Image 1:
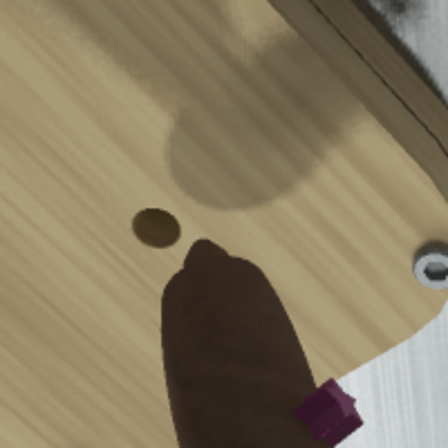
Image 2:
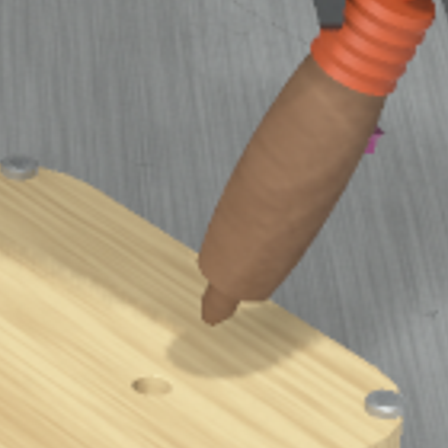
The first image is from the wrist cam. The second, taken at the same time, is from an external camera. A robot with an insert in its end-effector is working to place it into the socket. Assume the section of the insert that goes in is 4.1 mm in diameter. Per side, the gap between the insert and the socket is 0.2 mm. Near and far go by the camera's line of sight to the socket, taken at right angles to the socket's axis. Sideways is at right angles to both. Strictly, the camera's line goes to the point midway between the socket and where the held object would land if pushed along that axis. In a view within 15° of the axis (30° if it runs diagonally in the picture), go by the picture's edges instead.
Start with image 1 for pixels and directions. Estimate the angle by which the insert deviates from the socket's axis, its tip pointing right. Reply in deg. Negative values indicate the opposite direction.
-22

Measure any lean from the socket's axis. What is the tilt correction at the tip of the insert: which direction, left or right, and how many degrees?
Right, 22°

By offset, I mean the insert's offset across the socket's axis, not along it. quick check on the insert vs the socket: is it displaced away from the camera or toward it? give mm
toward the camera, 5.2 mm

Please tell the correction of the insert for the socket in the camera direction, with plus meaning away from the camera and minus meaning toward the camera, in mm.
+5.2 mm
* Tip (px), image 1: [202, 246]
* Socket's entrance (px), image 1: [156, 228]
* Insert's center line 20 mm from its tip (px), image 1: [244, 401]
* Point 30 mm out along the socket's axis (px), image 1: [71, 440]
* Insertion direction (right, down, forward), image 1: [0.00, -0.59, 0.81]
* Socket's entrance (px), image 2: [152, 385]
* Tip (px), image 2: [209, 320]
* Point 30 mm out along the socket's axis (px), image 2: [169, 147]
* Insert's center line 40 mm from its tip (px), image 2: [365, 44]
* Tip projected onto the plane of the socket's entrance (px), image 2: [204, 374]
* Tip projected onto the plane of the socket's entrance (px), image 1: [218, 202]
